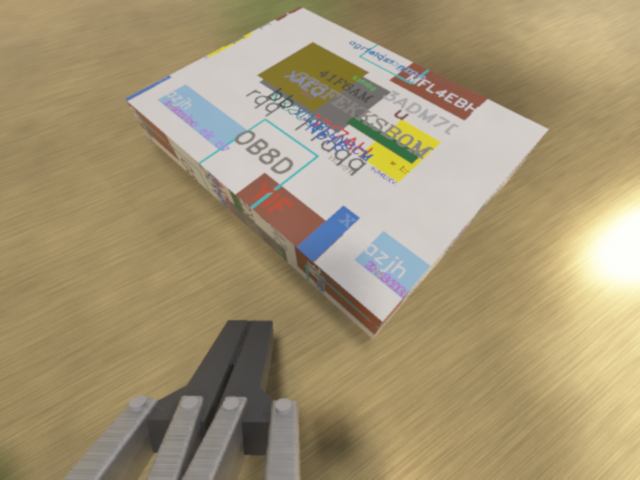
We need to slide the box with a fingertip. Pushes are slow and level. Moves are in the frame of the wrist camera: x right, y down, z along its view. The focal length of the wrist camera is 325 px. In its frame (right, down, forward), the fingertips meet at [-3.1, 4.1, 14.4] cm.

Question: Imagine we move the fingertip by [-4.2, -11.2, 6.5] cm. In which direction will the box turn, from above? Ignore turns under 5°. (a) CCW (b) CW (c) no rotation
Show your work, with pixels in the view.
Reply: The push goes from [250, 332] to [206, 128].
In the view, it goes mostly up.
The center of mass is at [327, 133]. Projected to the push's height, it's at [327, 140].
The push's line passes left of the center of mass.
Pushing up, left of the center of mass, turns it clockwise.
Answer: b
